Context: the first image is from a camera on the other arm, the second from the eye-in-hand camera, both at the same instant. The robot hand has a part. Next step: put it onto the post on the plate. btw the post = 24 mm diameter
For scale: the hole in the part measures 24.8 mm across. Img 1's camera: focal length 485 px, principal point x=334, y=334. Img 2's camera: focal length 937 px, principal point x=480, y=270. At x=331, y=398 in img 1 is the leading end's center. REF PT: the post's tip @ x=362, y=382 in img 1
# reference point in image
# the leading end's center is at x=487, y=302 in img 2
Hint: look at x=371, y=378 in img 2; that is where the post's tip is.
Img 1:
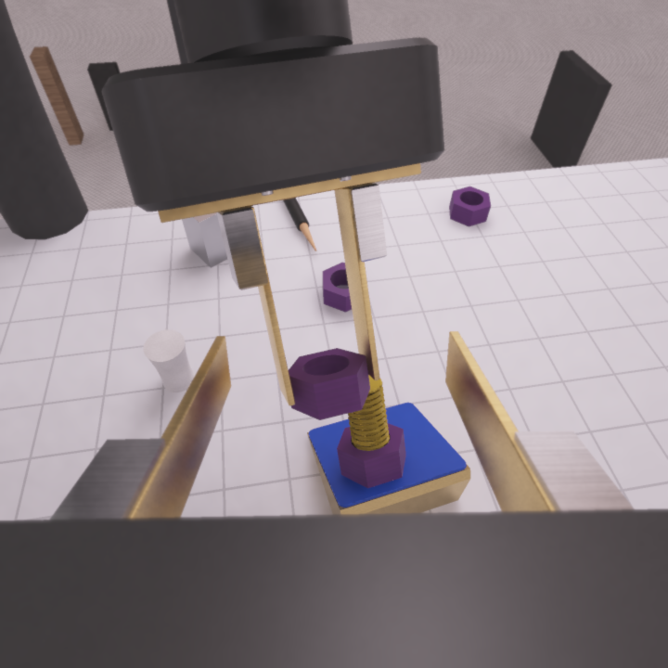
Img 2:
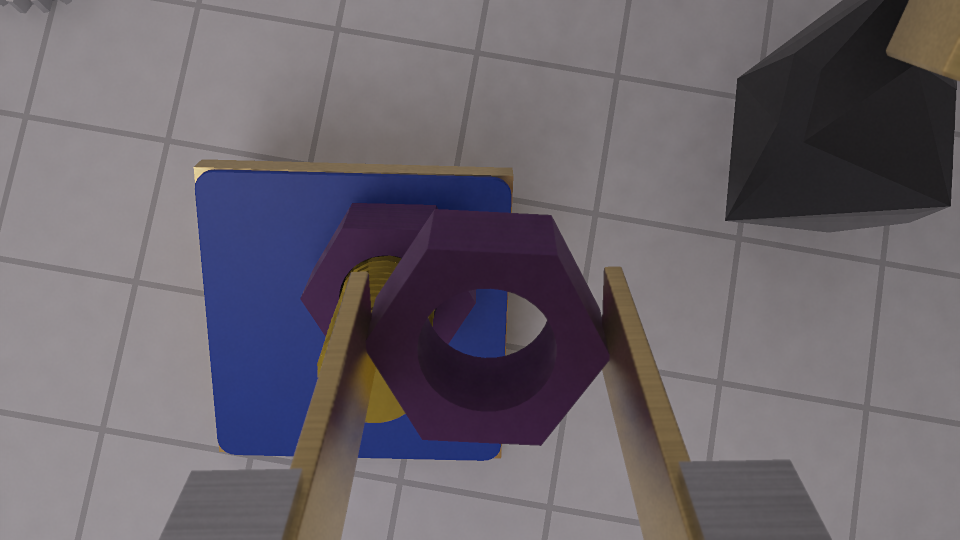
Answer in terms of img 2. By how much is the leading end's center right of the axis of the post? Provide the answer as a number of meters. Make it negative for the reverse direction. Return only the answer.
+0.0221

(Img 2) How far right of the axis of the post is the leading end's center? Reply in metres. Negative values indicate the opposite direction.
+0.0221
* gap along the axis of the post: 0.0069 m
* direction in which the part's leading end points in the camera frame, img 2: [0.02, -0.40, 0.92]
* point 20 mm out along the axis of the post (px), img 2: x=360, y=428

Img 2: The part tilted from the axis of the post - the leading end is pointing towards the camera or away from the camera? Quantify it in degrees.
towards, 1 deg

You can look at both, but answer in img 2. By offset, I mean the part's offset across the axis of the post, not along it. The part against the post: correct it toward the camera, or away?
away

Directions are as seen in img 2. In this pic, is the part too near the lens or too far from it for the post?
Too near
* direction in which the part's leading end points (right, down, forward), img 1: [0.14, 0.93, 0.35]
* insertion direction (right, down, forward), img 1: [0.15, 0.92, 0.38]
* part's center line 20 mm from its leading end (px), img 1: x=326, y=365
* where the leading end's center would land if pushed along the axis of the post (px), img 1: x=333, y=409
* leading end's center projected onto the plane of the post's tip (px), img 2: x=487, y=288
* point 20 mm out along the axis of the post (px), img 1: x=358, y=351
